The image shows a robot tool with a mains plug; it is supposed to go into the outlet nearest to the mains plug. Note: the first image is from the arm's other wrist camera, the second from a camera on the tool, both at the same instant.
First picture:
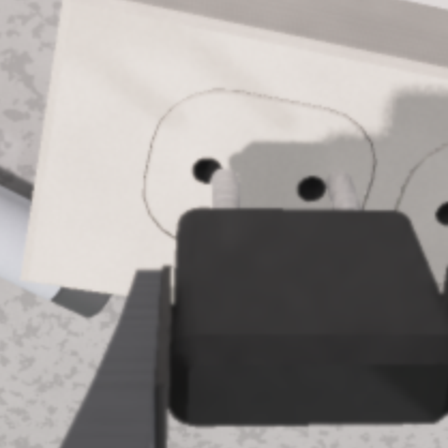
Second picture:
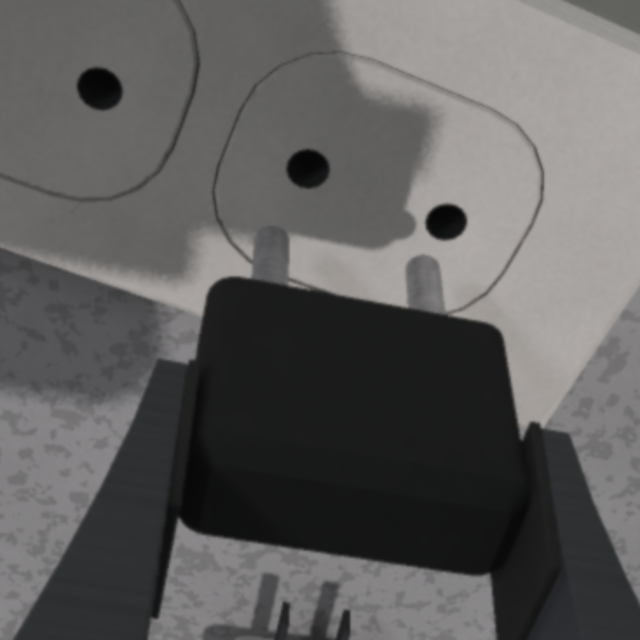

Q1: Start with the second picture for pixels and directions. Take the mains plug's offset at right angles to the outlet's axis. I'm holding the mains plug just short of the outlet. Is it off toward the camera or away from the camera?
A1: It's off away from the camera.

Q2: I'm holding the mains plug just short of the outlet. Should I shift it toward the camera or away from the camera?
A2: I should shift it toward the camera.

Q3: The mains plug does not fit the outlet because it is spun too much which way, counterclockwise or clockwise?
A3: counterclockwise

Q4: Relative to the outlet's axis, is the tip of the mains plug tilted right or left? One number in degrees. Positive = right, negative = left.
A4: -0.4

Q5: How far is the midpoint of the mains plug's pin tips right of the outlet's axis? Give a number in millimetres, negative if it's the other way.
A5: -4.0

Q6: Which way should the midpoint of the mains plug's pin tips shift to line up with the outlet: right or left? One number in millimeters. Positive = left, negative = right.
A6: -4.0

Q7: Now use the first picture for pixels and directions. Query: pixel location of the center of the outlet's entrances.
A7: (259, 180)

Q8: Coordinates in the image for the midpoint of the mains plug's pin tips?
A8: (282, 179)

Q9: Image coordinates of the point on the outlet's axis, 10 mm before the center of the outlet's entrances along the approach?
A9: (264, 210)

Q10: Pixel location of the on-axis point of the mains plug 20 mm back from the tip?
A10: (294, 249)

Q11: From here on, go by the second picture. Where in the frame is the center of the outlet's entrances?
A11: (378, 196)

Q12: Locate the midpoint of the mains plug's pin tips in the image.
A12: (347, 253)

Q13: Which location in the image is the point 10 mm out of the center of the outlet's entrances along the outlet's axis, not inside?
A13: (380, 238)

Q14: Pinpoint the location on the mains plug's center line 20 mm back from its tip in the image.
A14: (350, 349)

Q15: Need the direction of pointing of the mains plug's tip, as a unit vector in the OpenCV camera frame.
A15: [-0.01, -0.68, 0.73]

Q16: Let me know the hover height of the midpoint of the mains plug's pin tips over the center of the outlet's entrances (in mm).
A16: 7.4

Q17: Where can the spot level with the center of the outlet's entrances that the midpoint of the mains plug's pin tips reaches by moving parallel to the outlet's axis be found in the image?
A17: (347, 222)

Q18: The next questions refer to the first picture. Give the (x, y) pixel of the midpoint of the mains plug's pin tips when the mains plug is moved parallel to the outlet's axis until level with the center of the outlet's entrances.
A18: (278, 158)
